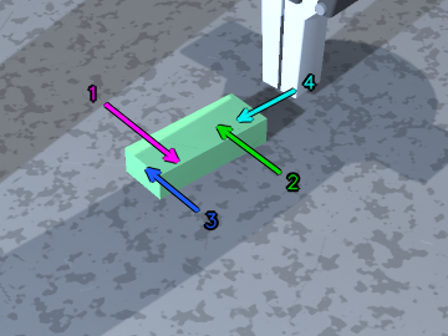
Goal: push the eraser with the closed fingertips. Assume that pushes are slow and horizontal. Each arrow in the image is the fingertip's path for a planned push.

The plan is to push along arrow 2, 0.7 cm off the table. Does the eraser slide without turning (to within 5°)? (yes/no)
no
